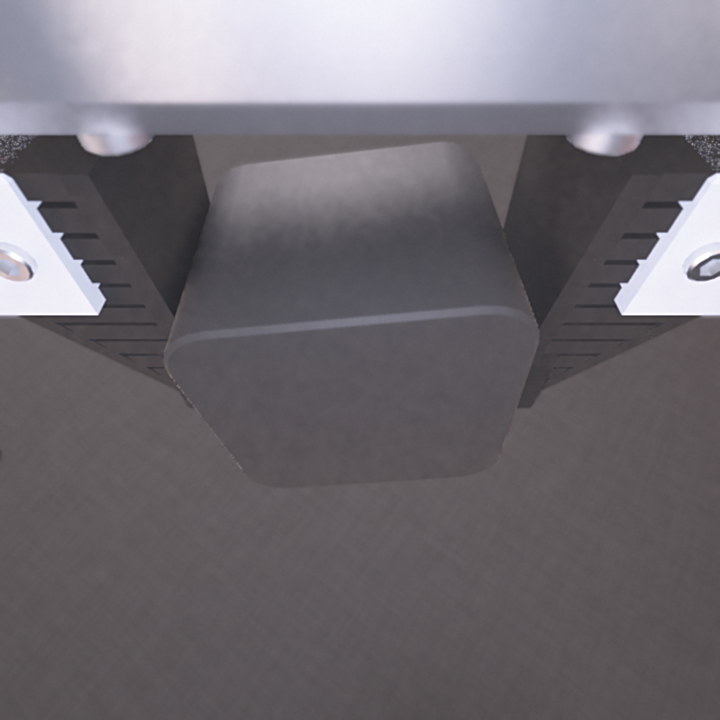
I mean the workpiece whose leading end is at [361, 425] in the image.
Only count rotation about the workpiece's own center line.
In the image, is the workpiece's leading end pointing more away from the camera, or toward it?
Toward

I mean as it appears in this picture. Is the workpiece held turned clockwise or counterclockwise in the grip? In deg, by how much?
Counterclockwise, 6°
